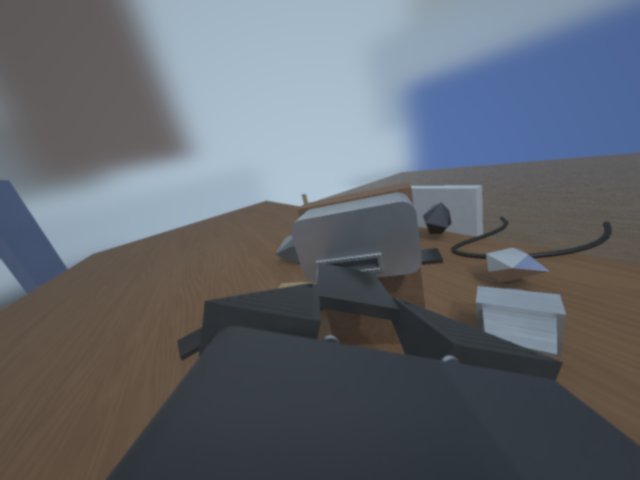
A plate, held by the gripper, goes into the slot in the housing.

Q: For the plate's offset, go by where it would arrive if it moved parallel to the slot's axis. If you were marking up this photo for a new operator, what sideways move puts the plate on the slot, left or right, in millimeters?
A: Right, 2.0 mm

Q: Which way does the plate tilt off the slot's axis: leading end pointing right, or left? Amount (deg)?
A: left, 10°

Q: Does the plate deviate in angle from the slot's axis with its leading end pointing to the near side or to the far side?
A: far side

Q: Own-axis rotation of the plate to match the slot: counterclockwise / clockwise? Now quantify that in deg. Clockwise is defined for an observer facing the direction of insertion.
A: counterclockwise, 23°

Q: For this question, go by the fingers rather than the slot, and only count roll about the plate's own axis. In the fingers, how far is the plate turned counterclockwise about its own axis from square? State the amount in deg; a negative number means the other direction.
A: 0

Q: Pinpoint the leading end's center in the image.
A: [344, 271]

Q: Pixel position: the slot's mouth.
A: [349, 266]

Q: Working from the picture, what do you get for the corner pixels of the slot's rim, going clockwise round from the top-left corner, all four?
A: [320, 265], [377, 258], [379, 268], [322, 274]

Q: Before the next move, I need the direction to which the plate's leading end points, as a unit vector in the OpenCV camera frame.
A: [0.00, -0.17, 0.99]

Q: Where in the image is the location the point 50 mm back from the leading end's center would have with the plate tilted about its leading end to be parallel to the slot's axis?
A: [333, 319]

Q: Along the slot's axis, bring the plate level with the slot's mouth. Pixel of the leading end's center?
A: [345, 269]
